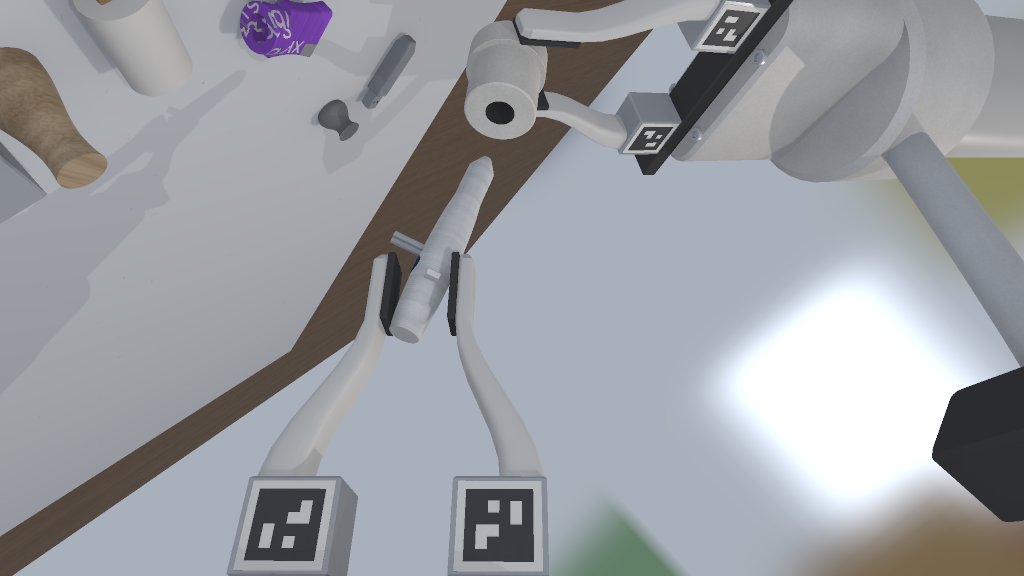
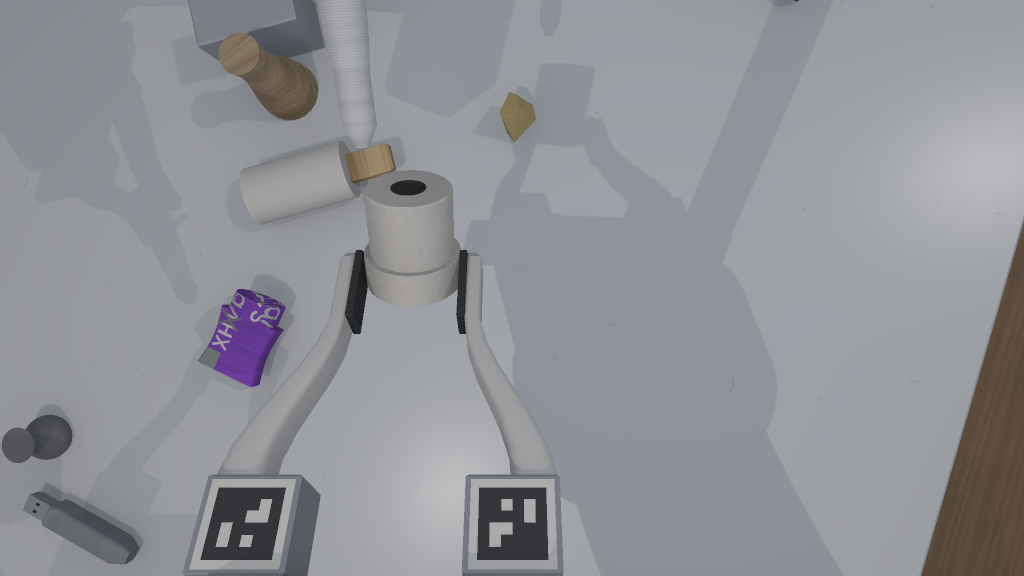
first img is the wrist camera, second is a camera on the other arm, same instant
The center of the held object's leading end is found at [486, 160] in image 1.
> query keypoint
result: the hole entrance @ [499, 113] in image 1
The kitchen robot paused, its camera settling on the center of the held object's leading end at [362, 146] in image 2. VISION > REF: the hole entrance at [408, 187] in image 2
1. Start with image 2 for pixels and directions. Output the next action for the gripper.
Swing the held object's rear end 2° right and 13° to the near side, pivoting on its tip. Shift the held object 8.8 mm right and 1.9 mm to the near side. Then push it straight in.
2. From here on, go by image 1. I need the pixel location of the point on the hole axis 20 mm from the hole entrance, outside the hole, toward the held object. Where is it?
[491, 168]
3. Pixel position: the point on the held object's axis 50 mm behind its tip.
[413, 314]
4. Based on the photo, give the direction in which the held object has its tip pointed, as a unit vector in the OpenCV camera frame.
[0.31, -0.81, 0.51]
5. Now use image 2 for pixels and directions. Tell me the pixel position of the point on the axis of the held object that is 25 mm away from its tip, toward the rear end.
[343, 16]
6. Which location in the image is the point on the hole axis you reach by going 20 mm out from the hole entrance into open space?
[401, 95]
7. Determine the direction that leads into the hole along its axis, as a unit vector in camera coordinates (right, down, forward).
[-0.03, 0.82, 0.57]
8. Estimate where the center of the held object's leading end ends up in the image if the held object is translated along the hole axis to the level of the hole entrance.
[367, 186]
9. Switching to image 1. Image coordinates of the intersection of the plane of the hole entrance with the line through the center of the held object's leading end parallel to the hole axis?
[490, 136]
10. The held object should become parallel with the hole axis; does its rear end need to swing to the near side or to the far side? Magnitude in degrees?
Near side, 3°
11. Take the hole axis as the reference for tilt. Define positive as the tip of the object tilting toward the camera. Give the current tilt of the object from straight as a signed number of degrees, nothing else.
3
